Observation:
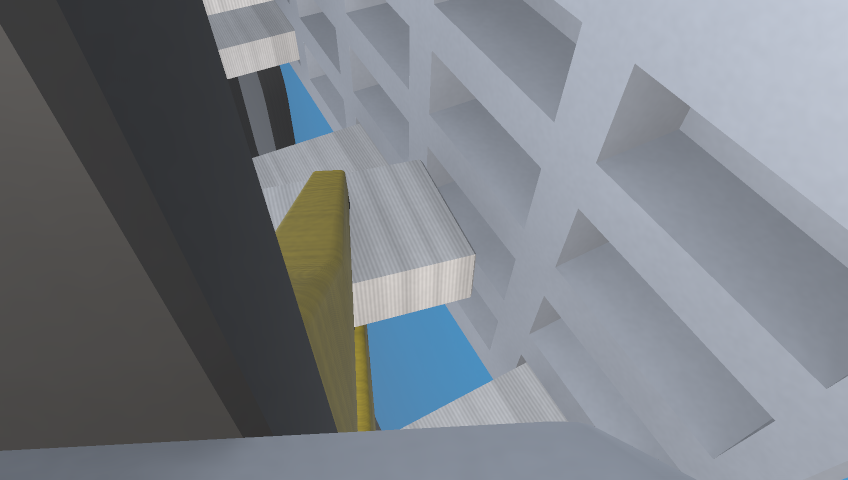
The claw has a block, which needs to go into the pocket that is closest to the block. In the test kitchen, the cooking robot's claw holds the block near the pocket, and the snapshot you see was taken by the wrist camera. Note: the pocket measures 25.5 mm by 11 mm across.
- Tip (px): (445, 223)
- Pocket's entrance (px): (464, 221)
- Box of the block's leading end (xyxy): [421, 158, 477, 296]
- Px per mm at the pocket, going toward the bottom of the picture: 6.3
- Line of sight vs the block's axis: 73°
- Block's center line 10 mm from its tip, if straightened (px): (387, 247)
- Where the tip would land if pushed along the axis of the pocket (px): (467, 214)
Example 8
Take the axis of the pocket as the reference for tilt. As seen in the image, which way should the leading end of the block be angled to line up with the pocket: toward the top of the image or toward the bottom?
top
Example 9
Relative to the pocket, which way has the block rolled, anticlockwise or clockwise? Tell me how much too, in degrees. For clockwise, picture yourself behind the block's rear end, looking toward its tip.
Anticlockwise, 9°
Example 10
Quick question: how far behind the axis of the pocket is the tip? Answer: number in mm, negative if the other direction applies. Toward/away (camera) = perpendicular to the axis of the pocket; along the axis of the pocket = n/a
-2.1
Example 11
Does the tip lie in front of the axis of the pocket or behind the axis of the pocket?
In front
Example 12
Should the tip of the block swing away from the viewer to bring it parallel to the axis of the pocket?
Yes
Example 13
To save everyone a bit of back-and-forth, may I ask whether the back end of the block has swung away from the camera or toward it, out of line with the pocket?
Away
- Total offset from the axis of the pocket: 2.2 mm
